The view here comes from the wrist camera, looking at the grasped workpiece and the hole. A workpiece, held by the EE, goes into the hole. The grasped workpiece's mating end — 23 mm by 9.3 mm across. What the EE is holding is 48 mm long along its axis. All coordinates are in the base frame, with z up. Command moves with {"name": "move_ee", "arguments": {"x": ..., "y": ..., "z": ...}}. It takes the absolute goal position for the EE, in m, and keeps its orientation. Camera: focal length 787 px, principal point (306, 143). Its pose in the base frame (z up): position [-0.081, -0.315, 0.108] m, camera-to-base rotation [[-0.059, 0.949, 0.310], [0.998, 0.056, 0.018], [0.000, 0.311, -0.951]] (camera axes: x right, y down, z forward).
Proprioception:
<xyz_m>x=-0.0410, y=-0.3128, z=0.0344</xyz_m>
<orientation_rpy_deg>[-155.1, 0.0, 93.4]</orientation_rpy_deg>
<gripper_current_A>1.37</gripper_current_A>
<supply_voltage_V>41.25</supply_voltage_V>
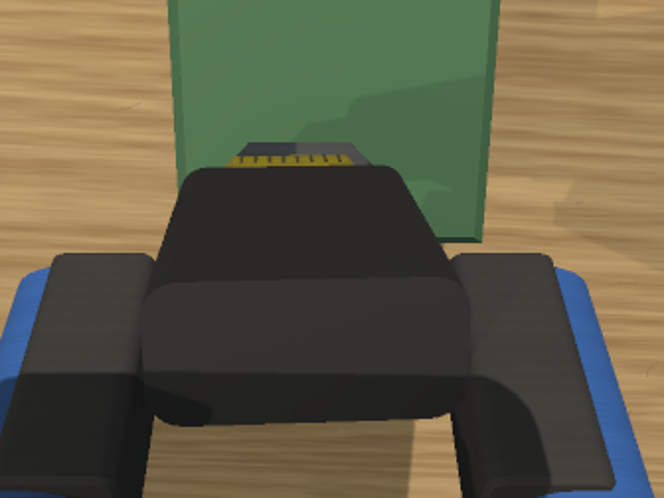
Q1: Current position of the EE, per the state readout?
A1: x=-0.0410, y=-0.3128, z=0.0344

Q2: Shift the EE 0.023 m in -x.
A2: {"name": "move_ee", "arguments": {"x": -0.0640, "y": -0.3128, "z": 0.0344}}
